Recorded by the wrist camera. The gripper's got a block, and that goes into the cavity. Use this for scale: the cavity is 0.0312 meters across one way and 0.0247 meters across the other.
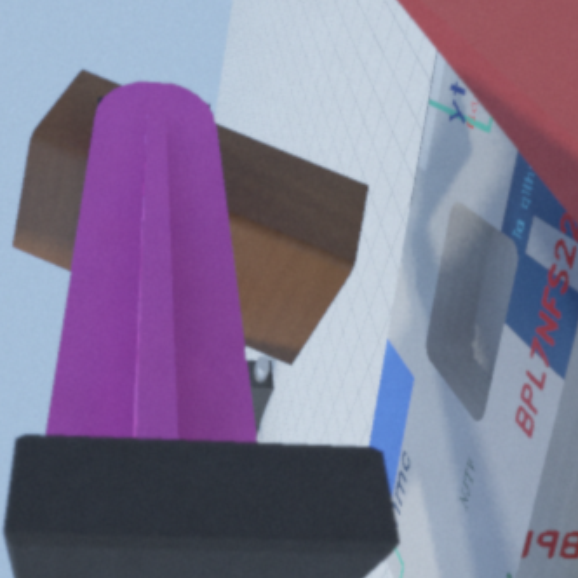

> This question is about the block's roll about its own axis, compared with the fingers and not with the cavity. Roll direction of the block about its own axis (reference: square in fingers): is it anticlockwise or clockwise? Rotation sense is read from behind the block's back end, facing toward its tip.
anticlockwise

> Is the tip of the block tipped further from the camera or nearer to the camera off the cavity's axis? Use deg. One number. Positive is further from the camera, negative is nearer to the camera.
-5

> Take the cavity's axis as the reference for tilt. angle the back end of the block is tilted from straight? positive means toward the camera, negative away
-5°

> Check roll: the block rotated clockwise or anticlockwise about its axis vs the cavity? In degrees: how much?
clockwise, 26°

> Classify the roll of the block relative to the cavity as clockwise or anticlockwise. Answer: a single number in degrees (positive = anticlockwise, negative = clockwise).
-26

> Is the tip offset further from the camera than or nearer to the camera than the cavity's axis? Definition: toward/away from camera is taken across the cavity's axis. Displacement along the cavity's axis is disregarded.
further

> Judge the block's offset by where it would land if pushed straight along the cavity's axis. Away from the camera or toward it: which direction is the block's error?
Away from the camera.

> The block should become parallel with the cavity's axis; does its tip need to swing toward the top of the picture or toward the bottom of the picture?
up

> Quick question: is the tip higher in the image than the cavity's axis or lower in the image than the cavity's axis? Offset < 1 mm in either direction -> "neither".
higher

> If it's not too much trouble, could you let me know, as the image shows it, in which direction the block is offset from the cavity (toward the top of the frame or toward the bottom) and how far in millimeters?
Toward the top of the frame, 4 mm

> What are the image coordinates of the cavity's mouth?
[466, 306]

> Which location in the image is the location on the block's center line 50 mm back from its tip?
[71, 168]

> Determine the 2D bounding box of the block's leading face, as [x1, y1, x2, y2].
[289, 180, 370, 370]

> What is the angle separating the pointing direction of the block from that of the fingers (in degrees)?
109°

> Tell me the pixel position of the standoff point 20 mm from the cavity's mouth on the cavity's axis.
[350, 300]

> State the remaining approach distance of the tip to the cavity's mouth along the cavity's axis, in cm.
2.2 cm

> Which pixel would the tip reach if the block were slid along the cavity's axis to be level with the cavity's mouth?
[448, 282]
